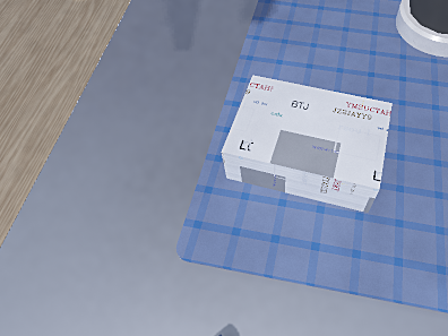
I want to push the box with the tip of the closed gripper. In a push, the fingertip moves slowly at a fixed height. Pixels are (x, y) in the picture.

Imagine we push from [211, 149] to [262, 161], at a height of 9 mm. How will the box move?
It slides, and turns counterclockwise by about 10° (seen from above).
